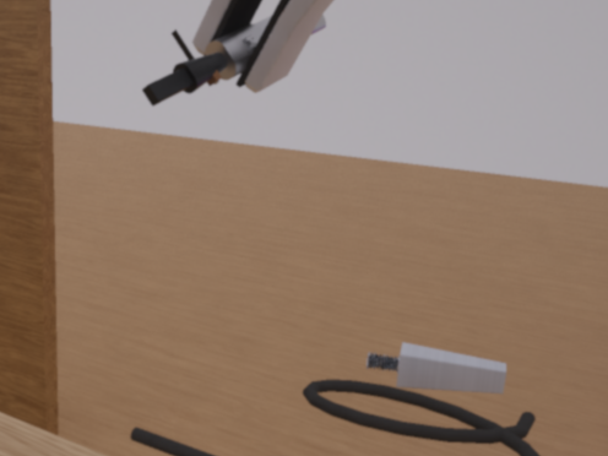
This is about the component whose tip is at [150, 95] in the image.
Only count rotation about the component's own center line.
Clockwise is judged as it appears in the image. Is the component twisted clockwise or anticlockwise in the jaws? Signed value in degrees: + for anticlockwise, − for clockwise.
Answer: -23
